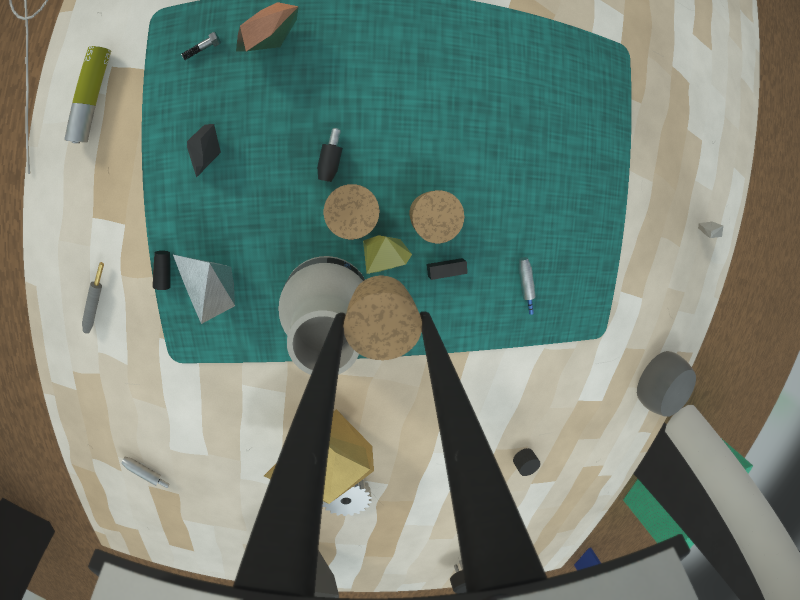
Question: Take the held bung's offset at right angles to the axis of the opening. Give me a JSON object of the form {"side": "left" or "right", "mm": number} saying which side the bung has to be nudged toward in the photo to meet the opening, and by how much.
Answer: {"side": "left", "mm": 29}
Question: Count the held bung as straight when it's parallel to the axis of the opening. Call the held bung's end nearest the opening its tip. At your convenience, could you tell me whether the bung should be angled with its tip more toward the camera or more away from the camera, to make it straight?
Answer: Away
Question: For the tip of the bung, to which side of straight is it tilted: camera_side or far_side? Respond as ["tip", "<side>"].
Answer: ["tip", "camera_side"]
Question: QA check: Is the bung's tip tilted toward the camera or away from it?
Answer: The tip is tilted 7° toward the camera.
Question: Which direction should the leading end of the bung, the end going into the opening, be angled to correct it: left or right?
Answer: left
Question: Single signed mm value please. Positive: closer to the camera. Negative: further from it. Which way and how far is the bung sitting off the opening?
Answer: 21
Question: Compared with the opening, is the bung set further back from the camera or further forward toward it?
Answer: Further forward
